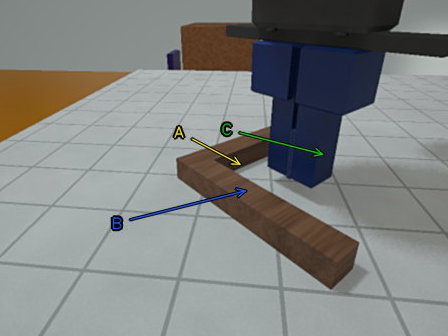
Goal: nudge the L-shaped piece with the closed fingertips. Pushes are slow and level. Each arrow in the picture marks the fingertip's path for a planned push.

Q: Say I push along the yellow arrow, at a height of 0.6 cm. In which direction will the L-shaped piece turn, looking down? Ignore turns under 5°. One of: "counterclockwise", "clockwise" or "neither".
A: neither
